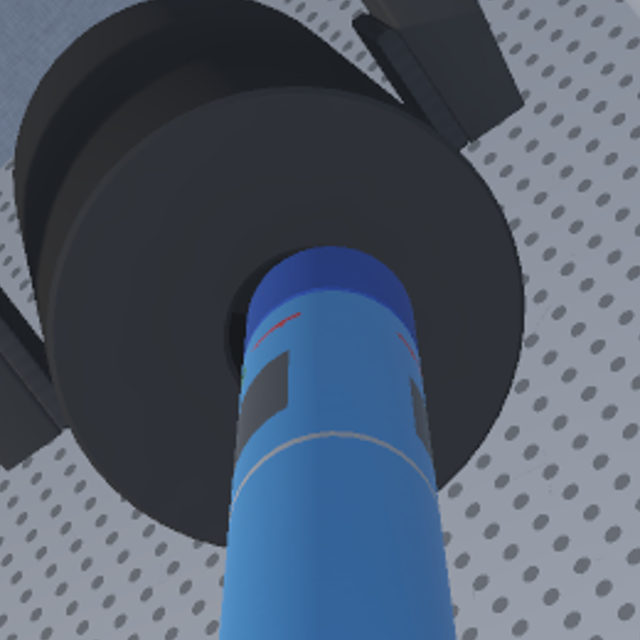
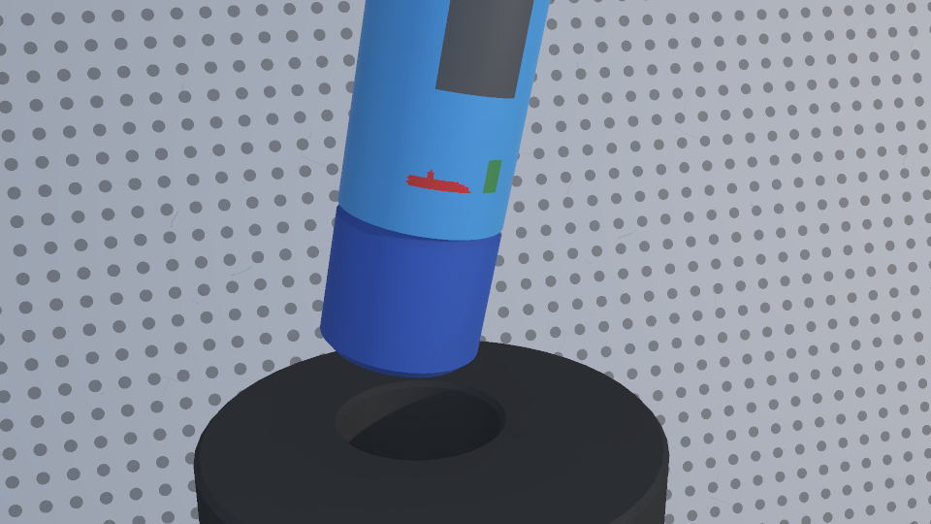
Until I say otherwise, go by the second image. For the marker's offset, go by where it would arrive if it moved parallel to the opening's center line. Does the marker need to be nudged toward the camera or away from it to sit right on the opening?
Away from it
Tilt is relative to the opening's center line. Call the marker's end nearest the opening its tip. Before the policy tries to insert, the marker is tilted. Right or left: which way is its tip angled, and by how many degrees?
Left, 10.2 degrees
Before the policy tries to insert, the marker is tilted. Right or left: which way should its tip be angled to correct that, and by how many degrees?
Right, 10.2 degrees
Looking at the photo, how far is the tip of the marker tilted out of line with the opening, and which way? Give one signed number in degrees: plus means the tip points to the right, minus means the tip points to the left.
-10.2°
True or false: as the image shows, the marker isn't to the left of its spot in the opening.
False
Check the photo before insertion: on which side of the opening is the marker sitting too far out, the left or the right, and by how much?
The left, 2.1 mm
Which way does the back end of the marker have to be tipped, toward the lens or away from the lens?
Away from the lens
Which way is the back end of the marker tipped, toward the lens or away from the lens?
Toward the lens
